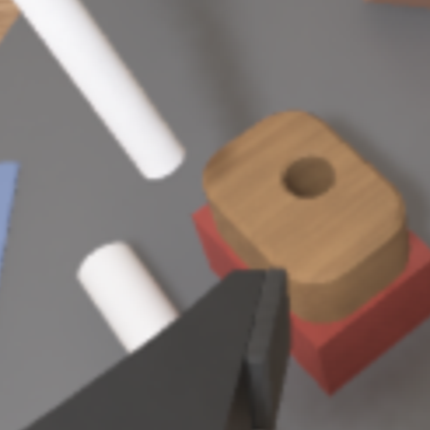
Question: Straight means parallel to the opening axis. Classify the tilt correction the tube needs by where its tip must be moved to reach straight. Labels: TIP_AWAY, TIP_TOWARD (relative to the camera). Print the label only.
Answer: TIP_AWAY

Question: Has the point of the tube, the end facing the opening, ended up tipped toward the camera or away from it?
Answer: Toward the camera

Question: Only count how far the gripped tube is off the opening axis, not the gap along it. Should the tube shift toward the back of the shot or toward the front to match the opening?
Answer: Toward the back

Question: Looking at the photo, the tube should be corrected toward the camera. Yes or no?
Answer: No

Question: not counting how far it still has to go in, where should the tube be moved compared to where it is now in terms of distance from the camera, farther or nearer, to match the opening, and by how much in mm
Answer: farther, 15.8 mm

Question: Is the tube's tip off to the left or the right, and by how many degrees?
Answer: The right, 14.1°

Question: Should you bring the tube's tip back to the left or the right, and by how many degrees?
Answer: The left, 14.1°

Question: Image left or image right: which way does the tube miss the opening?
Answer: Image left

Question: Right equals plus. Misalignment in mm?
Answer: -30.8 mm
